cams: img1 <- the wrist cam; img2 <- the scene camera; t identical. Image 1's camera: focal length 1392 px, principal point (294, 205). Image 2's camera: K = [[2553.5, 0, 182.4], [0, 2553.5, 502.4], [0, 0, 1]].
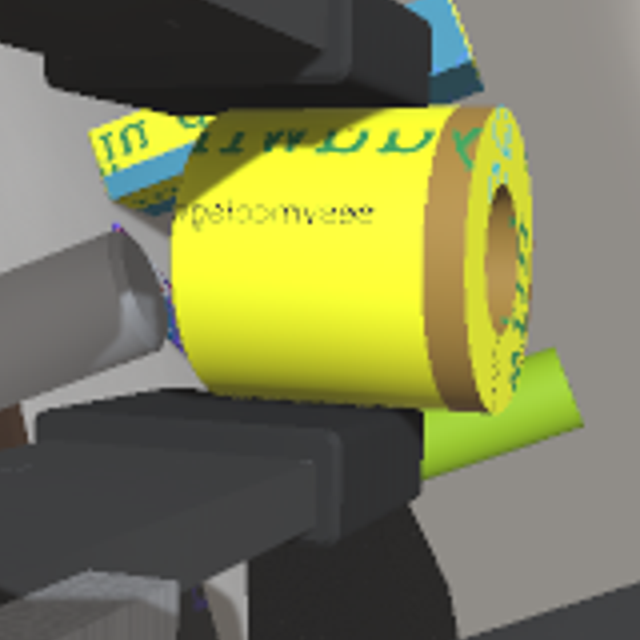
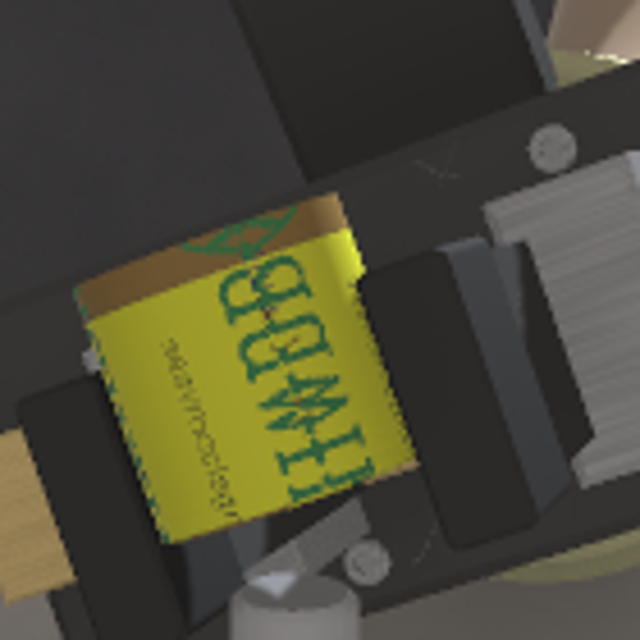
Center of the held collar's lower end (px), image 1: (231, 253)
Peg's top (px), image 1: (145, 286)
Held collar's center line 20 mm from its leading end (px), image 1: (488, 259)
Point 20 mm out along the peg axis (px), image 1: (385, 196)
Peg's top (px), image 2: (294, 591)
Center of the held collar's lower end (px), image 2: (295, 497)
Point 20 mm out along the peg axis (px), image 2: (290, 345)
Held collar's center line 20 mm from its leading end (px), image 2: (209, 254)
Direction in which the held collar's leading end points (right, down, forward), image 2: [0.34, 0.94, 0.05]
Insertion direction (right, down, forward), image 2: [0.03, 0.95, 0.33]
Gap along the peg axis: 7.5 mm
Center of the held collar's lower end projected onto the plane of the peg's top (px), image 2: (296, 587)
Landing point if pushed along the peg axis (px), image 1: (142, 286)
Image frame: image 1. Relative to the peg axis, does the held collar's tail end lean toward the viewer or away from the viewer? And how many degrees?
Toward, 13.5°
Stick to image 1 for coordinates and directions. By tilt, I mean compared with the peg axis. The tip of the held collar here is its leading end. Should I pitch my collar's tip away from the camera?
No.
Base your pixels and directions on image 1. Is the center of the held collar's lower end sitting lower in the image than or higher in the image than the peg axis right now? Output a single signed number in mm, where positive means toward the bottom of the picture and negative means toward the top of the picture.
-0.1
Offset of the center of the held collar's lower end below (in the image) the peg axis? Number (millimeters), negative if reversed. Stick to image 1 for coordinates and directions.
-0.1
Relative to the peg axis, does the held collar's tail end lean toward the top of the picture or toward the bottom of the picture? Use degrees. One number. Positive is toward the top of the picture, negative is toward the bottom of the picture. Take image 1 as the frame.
-20.1
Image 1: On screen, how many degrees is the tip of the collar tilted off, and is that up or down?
20.1°, up
